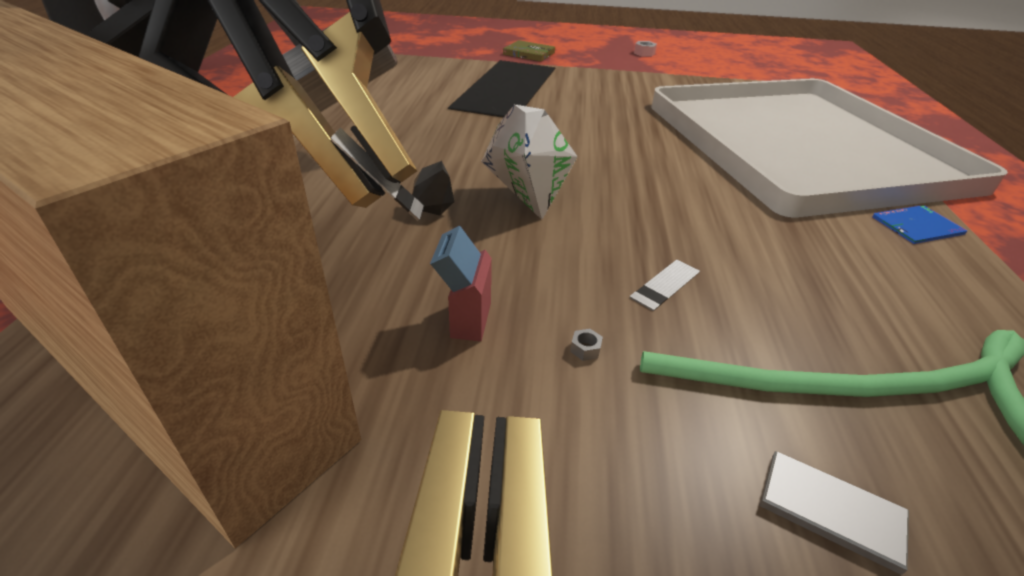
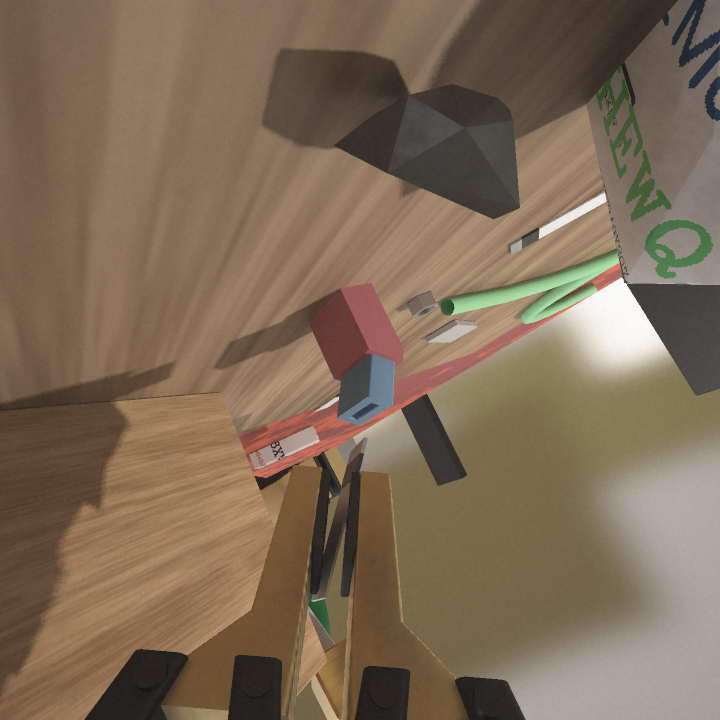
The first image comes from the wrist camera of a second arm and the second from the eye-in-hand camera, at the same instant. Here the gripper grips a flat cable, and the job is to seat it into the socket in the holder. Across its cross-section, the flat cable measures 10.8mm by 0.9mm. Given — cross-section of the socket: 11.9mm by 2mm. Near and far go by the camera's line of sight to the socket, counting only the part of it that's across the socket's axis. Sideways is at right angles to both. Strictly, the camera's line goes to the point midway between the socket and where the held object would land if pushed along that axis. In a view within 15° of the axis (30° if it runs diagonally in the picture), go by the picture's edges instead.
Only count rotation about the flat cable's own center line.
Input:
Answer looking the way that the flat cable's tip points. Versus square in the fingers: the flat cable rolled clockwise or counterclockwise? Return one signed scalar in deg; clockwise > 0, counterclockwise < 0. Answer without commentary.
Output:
15
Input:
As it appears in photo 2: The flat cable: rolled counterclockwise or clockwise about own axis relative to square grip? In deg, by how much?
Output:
Clockwise, 15°
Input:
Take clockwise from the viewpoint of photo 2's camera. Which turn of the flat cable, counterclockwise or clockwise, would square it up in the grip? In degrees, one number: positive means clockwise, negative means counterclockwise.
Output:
-15
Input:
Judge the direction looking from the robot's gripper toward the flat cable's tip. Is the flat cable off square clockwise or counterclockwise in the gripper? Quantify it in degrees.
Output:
Clockwise, 15°
